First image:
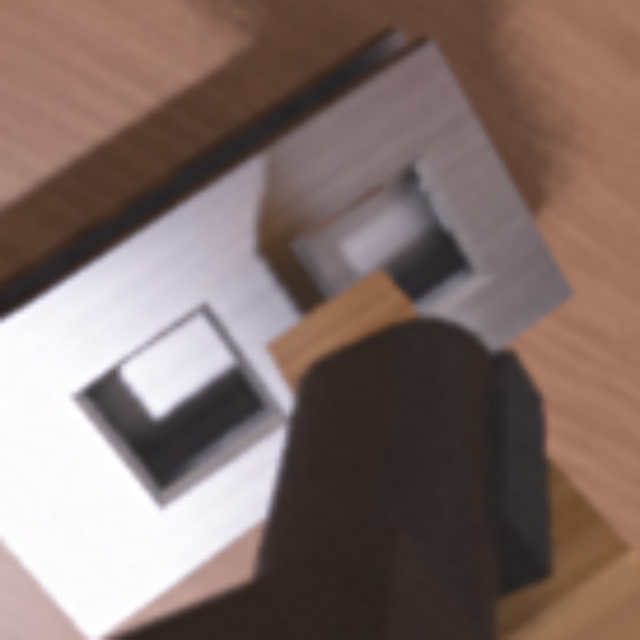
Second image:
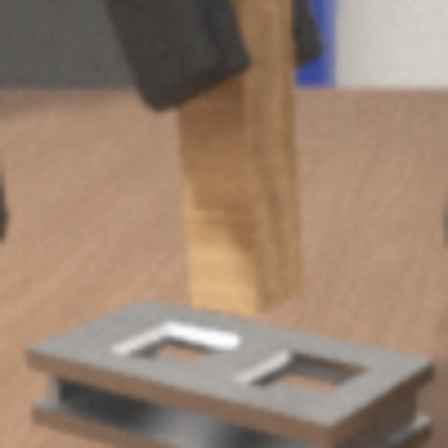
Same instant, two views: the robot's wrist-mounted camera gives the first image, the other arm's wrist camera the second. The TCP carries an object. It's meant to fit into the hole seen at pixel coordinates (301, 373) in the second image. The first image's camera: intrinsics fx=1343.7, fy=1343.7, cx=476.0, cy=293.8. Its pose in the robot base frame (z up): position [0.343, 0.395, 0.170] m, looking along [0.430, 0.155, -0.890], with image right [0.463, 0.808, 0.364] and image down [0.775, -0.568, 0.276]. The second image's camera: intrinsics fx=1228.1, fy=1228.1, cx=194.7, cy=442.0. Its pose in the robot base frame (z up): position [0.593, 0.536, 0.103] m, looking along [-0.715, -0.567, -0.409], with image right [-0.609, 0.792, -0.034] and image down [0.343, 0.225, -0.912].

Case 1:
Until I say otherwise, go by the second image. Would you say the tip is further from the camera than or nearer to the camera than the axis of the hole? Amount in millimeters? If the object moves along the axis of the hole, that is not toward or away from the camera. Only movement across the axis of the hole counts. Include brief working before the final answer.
The second image: tip at [247, 301], hole at [301, 373]
The first image: tip at [355, 356], hole at [396, 261]
Let g be the gap along the axis, d the offset away from the second image's camera, and s the offset to the right in the second image
s ≈ -10.3 mm
In the second image it looks 13.9 mm out along the axis: 0.93 g + 0.36 d + 0.01 s = 13.9
In the first image it looks 3.3 mm out along the axis: 0.4 g - 0.88 d - 0.27 s = 3.3
Solving: g = 13.0 mm, d = 5.3 mm
Answer: Further, 5.3 mm
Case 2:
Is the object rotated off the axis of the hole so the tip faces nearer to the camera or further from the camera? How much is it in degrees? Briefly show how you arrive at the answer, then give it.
If it were straight, the object would be seen about 72° from end-on
It's seen about 74° from end-on
Its back end leans 74 - 72 = 2° further from the camera, so its tip points nearer to the camera
Answer: Nearer, 2°
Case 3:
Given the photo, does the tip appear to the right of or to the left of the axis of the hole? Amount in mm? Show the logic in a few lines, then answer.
Tip at [247, 301], hole at [301, 373]
Gap along the axis ≈ 13.0 mm
Pushed straight in, it lands at [248, 364]
Its miss has a component of 52.7 px to the left
Scale that way ≈ 5.13 px/mm
Offset = 52.7 / 5.13 = 10.3 mm
Answer: Left, 10.3 mm
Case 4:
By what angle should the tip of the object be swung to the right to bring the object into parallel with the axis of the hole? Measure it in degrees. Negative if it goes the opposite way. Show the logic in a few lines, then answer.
Tip at [247, 301]
30 mm back along its center line: [238, 144]
If it were straight, that would be at [245, 145]
The difference has a component of 6.9 px to the left
At about 5.45 px/mm, that's 6.9 / 5.45 = 1.3 mm
Its back end leans asin(1.3 / 30) = 2° that way, so its tip points to the right
Answer: -2
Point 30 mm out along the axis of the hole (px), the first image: [485, 335]
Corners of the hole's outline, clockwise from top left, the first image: [306, 246], [418, 170], [480, 275], [374, 350]
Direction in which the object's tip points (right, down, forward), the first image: [-0.33, -0.31, 0.89]
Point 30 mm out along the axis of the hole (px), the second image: [302, 220]
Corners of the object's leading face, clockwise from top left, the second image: [195, 307], [239, 288], [299, 296], [256, 316]
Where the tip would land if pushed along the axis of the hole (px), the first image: [325, 323]
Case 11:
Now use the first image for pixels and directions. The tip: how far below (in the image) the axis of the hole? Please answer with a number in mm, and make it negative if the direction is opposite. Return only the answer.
6.9
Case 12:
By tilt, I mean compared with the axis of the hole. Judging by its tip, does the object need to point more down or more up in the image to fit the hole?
down
